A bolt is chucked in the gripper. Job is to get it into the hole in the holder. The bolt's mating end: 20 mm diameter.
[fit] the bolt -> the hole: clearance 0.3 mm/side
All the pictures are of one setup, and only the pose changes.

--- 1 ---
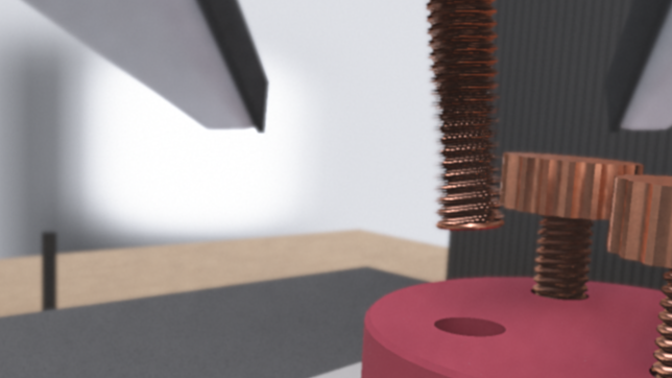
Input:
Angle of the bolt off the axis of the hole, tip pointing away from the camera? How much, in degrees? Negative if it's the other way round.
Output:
-2

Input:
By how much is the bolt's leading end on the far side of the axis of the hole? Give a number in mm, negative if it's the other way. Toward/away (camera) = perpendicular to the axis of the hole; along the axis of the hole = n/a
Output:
0.6
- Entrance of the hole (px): (470, 326)

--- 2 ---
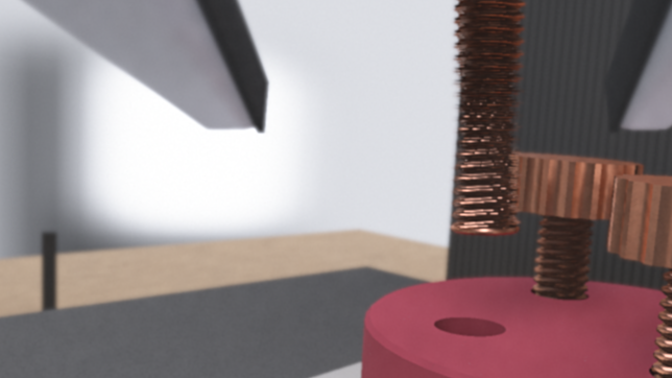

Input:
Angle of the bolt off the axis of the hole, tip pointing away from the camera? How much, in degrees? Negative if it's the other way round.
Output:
-1

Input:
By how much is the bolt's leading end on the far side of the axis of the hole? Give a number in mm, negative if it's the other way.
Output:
0.1
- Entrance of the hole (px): (470, 326)

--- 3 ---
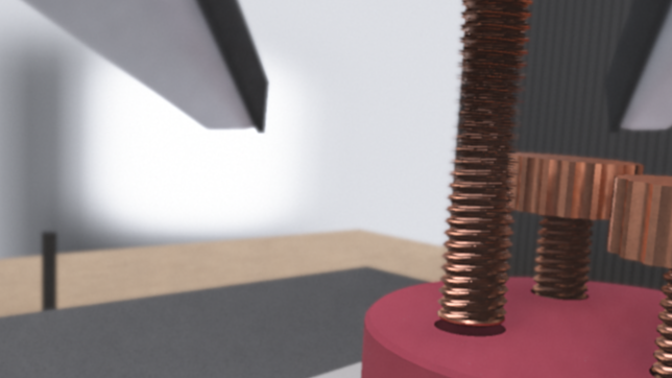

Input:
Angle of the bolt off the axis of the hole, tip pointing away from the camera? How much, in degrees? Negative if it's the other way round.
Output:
0

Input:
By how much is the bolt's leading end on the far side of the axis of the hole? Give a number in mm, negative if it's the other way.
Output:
0.1
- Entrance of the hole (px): (470, 326)

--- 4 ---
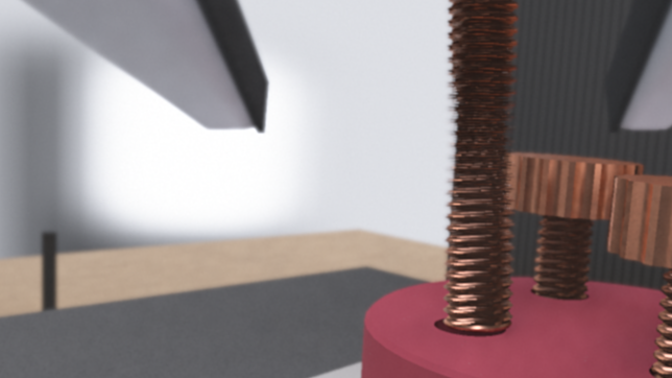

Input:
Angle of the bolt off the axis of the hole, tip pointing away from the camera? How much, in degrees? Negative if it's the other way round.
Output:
-2

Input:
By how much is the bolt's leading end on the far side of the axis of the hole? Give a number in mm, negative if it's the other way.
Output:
-0.8
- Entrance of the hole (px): (470, 326)

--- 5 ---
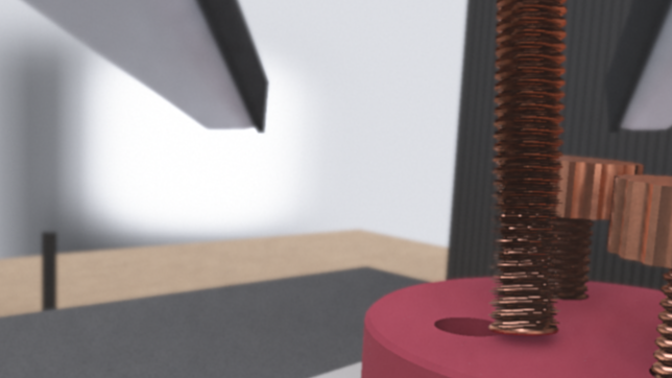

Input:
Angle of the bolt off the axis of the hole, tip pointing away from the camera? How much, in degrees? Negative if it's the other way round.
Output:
-9

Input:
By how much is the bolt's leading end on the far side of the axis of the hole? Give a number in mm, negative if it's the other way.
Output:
-7.5
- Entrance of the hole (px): (470, 326)

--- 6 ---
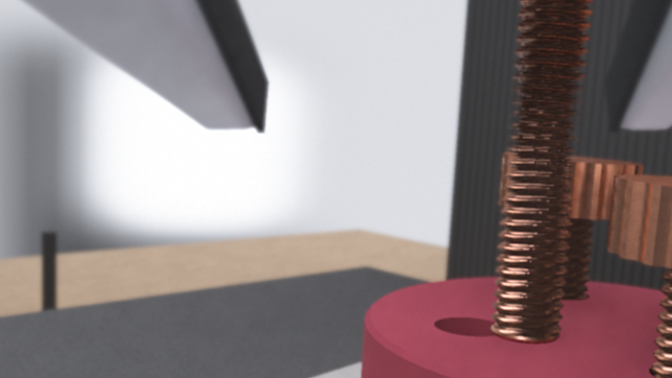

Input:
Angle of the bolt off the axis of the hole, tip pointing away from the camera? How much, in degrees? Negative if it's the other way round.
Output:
0

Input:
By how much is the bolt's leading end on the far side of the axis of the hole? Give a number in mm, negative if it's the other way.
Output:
-3.7
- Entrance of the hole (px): (470, 326)

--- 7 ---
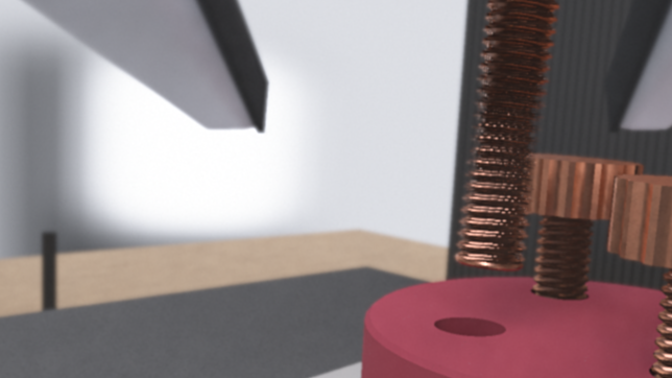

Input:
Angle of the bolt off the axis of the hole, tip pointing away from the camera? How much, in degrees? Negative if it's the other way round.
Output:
-2

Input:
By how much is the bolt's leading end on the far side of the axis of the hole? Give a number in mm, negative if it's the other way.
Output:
-1.2
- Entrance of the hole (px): (470, 326)

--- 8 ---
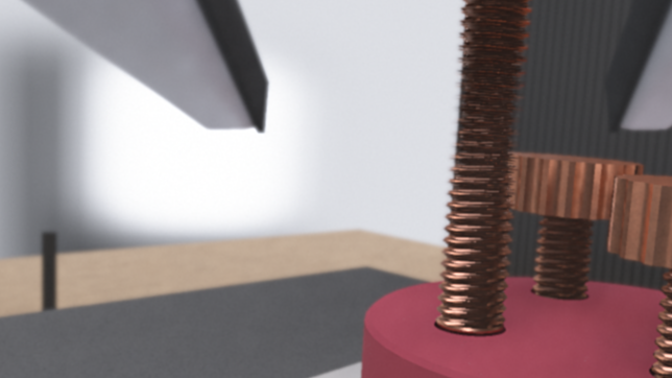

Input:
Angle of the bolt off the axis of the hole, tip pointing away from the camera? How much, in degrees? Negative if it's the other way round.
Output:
0

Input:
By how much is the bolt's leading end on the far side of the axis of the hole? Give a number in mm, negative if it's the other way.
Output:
0.0
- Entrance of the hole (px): (470, 326)
